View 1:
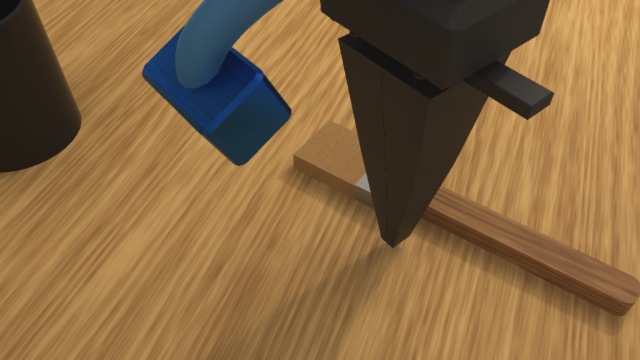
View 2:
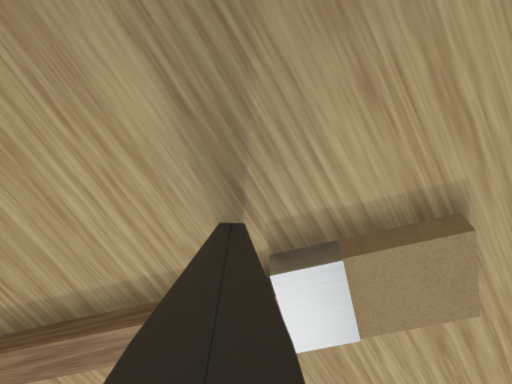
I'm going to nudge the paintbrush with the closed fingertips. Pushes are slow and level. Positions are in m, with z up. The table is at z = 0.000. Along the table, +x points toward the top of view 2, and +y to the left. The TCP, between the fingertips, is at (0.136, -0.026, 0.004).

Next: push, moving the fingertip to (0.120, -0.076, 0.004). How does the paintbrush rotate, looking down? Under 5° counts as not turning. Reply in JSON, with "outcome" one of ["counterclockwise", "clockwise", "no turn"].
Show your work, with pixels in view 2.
The push goes from (232, 235) to (366, 271).
In view 2, it goes mostly right.
The center of mass is at (257, 309).
The push's line passes above the center of mass.
Pushing right, above the center of mass, turns it clockwise.
Answer: {"outcome": "clockwise"}

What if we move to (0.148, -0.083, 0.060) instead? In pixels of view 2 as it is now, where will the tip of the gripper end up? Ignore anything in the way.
(467, 322)
